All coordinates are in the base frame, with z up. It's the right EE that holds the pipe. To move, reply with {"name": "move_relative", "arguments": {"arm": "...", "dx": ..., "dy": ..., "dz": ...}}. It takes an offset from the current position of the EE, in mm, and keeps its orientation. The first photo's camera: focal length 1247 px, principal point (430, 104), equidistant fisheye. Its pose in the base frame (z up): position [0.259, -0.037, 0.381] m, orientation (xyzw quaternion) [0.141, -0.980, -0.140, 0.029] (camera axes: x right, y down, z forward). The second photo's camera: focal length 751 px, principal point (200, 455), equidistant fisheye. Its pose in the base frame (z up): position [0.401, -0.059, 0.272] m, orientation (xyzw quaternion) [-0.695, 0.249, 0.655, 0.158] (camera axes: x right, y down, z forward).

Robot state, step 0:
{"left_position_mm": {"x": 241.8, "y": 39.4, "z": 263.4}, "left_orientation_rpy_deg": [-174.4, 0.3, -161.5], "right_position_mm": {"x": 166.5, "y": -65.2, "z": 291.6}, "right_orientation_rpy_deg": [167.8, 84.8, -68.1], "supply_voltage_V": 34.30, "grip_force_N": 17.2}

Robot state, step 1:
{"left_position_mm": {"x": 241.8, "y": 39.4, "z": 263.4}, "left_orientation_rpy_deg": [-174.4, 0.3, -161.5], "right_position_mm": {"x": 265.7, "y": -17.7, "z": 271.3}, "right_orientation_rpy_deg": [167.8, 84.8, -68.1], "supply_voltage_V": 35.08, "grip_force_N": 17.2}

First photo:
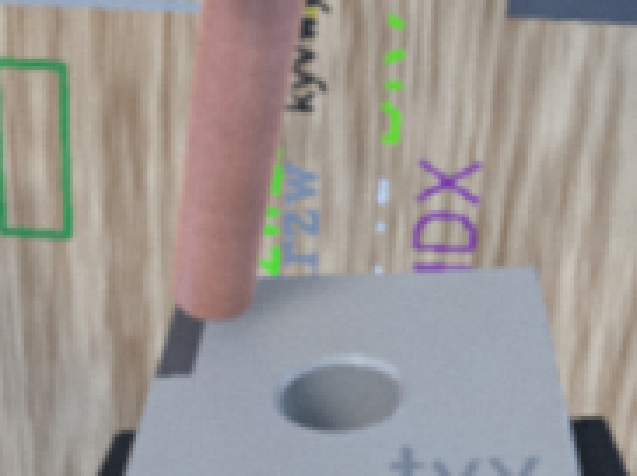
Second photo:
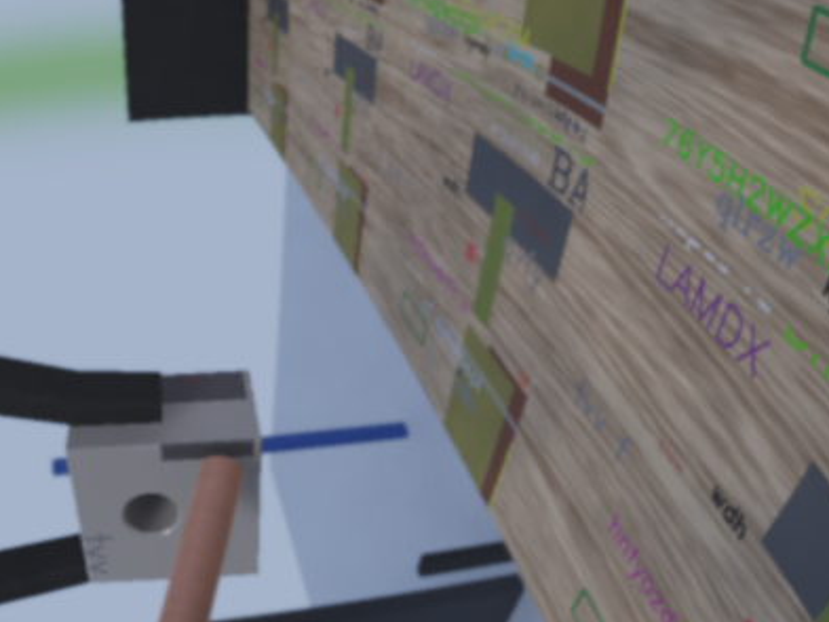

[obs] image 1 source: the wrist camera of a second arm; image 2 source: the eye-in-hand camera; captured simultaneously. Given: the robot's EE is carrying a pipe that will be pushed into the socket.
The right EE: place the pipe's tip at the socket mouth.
{"name": "move_relative", "arguments": {"arm": "right", "dx": -15.8, "dy": -0.4, "dz": 16.2}}

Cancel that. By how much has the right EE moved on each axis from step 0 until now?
{"x": 99.2, "y": 47.5, "z": -20.3}

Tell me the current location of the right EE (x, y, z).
{"x": 265.7, "y": -17.7, "z": 271.3}
